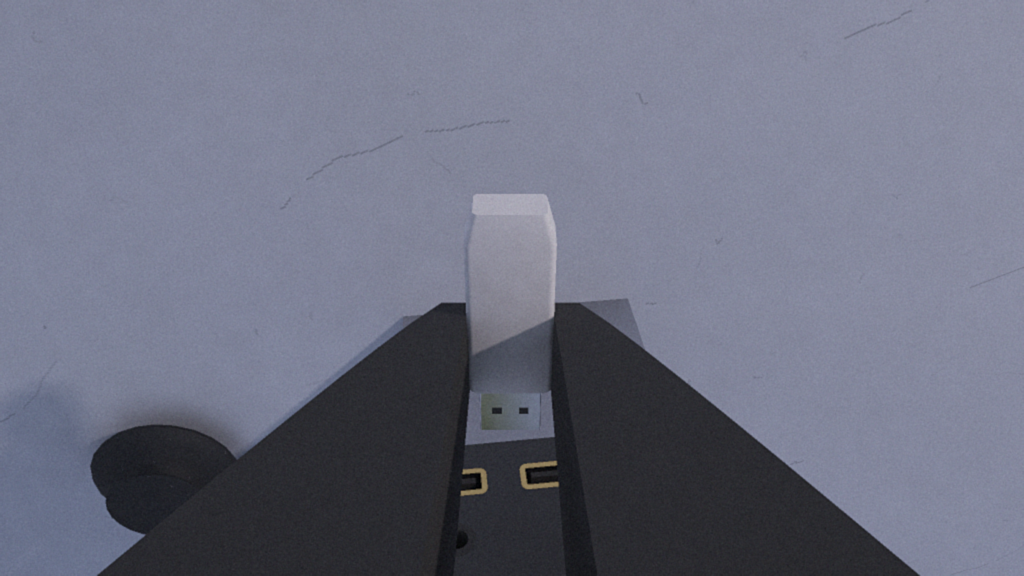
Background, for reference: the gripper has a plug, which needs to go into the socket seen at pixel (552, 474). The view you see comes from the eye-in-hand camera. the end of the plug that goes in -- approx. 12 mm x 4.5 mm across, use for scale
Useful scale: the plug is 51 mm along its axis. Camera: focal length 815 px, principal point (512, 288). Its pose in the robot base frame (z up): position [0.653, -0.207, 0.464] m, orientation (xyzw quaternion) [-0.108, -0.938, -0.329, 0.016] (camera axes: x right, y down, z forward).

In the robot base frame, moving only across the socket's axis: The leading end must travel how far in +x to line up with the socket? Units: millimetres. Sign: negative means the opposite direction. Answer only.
-9.3
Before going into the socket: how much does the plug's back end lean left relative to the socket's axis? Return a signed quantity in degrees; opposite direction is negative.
-1
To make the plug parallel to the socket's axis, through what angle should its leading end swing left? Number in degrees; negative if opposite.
-1
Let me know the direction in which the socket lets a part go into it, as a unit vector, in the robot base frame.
[0.17, 0.99, 0.00]
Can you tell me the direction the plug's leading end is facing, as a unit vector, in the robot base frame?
[0.20, 0.98, 0.04]
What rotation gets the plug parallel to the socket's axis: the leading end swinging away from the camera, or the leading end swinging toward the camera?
away
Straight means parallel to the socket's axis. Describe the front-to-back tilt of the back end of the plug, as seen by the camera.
Leaning away from the camera
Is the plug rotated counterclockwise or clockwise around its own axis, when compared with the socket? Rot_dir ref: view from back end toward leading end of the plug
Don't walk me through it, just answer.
clockwise
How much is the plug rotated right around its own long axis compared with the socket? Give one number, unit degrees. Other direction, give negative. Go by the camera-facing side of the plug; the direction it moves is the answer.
-6
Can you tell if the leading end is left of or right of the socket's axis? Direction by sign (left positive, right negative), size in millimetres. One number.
+9.0
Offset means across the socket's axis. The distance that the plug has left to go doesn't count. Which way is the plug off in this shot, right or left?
It's off to the left.
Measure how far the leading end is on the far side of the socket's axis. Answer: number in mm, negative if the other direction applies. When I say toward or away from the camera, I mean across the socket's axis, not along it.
-4.9
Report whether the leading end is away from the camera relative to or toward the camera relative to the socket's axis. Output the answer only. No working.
toward
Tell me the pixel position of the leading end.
(510, 422)
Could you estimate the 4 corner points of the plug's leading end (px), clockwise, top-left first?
(481, 415), (539, 415), (540, 431), (480, 431)
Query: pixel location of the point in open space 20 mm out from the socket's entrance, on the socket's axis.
(553, 412)
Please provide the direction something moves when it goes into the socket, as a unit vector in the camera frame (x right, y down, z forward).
[0.02, 0.79, 0.62]
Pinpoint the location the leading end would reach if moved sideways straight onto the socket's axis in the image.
(554, 405)
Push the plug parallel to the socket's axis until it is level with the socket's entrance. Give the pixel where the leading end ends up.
(512, 491)
